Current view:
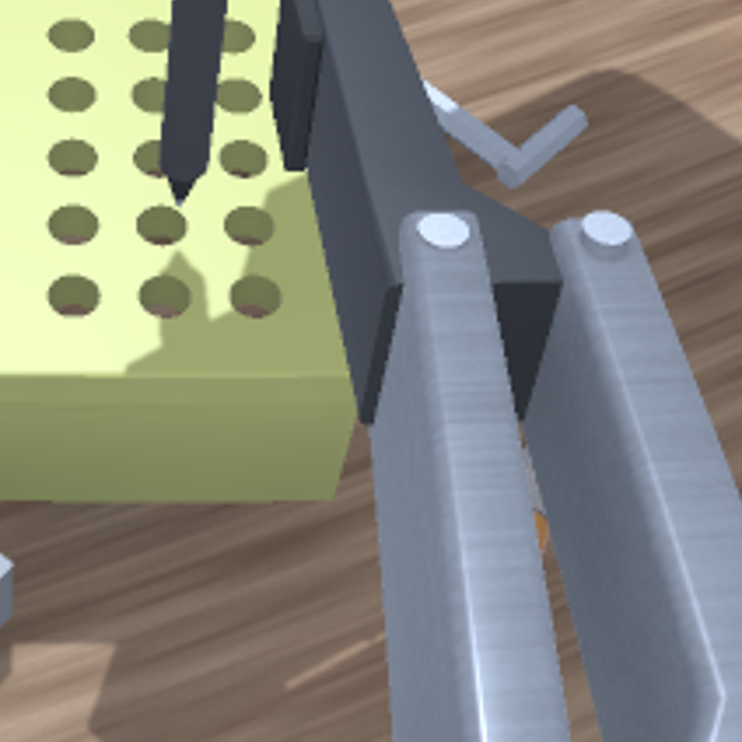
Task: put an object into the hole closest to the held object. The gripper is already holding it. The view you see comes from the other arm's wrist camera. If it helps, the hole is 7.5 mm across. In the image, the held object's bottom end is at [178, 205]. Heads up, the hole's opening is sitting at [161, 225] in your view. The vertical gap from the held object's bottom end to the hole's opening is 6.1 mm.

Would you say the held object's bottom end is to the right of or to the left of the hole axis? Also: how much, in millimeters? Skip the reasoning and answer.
2.2 mm right
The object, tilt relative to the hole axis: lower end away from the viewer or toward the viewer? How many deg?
0.0°
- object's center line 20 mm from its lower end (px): [188, 111]
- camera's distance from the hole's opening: 27.2 cm
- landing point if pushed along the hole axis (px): [175, 232]
